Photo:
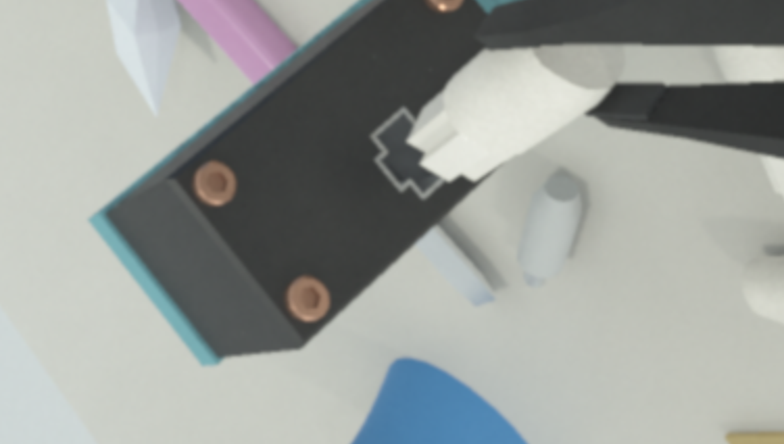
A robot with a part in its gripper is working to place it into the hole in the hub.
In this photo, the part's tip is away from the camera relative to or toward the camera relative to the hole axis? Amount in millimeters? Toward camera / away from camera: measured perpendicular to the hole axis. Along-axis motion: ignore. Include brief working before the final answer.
Leading end at (448, 144), hole at (413, 153)
Gap along the axis ≈ 14.8 mm
Pushed straight in, it lands at (402, 162)
Its miss has a component of 13.6 px toward the camera
Scale that way ≈ 5.37 px/mm
Offset = 13.6 / 5.37 = 2.5 mm
Answer: Toward, 2.5 mm
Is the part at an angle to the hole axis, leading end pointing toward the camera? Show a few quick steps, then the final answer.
If it were straight, the part would be seen about 32° from end-on
It's seen about 30° from end-on
Its rear end leans 32 - 30 = 2° toward the camera, so its leading end points away from the camera
Answer: No
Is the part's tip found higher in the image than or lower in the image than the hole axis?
Lower
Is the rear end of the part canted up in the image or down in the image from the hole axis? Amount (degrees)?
Up, 8°
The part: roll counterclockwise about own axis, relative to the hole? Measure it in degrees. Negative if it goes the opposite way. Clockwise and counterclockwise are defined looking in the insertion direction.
19
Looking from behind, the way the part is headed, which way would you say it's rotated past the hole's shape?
Counterclockwise.
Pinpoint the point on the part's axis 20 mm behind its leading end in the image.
(505, 101)
